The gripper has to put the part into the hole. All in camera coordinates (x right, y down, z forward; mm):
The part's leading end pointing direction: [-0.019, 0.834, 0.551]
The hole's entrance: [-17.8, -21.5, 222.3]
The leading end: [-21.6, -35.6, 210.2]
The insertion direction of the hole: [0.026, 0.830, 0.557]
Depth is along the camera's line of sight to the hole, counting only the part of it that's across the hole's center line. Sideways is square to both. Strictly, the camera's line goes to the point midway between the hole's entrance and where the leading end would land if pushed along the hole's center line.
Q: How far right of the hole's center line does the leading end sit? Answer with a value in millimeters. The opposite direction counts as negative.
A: -3.6
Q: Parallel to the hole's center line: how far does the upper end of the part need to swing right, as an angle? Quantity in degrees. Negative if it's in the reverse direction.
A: -3
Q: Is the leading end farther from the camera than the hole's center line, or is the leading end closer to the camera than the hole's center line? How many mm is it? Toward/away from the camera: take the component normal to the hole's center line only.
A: 1.7 mm closer
